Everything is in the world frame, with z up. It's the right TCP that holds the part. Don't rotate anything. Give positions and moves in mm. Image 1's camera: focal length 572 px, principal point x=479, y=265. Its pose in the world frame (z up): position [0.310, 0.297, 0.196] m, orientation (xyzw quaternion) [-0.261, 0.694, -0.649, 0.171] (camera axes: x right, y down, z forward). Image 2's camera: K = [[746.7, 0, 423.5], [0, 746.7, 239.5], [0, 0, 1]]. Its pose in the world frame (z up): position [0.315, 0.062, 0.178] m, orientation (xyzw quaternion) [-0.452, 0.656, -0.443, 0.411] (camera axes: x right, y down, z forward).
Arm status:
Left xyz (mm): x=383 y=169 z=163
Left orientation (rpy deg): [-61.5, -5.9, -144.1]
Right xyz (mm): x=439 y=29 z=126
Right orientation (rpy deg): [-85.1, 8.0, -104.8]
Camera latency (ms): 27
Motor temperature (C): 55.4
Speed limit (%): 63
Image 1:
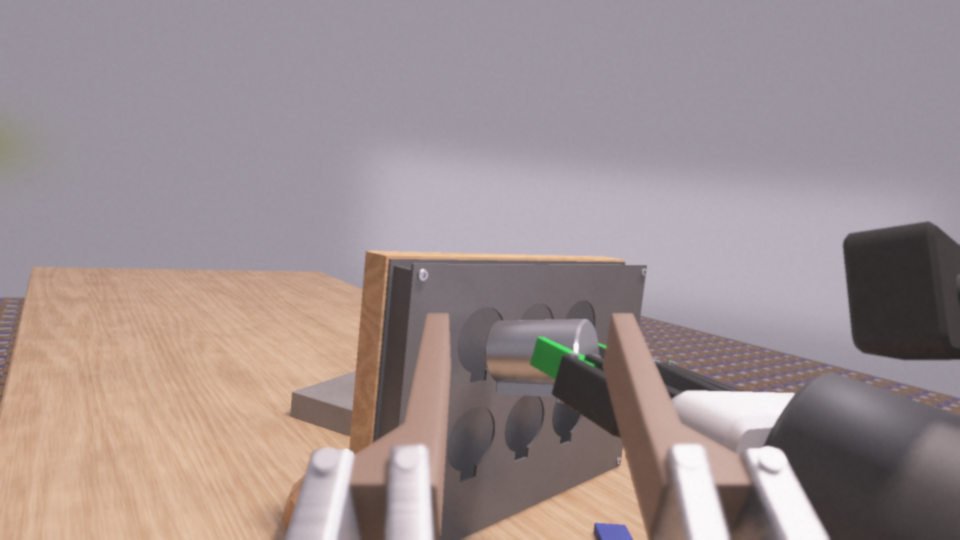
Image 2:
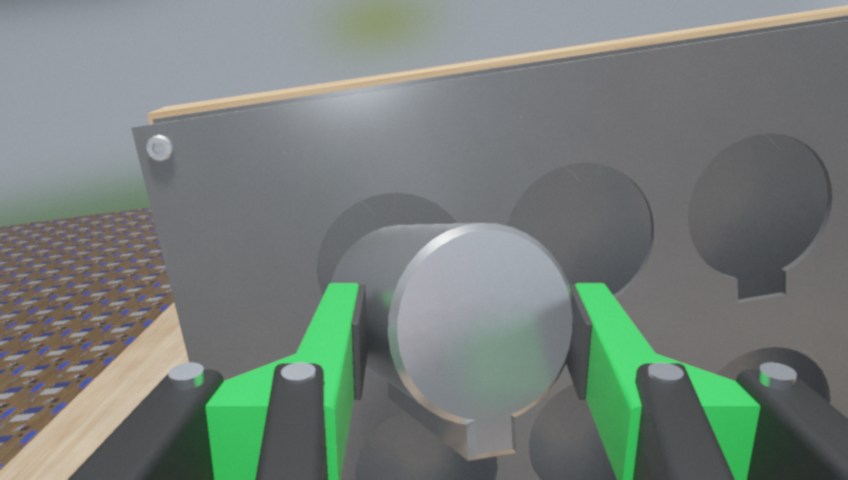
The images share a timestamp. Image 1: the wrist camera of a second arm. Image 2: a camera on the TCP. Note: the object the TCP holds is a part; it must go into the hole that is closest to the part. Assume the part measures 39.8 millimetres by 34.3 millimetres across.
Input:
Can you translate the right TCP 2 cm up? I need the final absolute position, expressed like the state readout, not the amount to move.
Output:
x=439 y=29 z=146
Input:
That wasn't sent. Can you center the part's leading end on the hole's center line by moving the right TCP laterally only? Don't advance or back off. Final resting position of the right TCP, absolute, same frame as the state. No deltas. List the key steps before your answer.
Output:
Now at x=439 y=29 z=126
Move by x=0 y=0 z=3
x: 439 + 0 = 439
y: 29 + 0 = 29
z: 126 + 3 = 129
Final answer: x=439 y=29 z=129
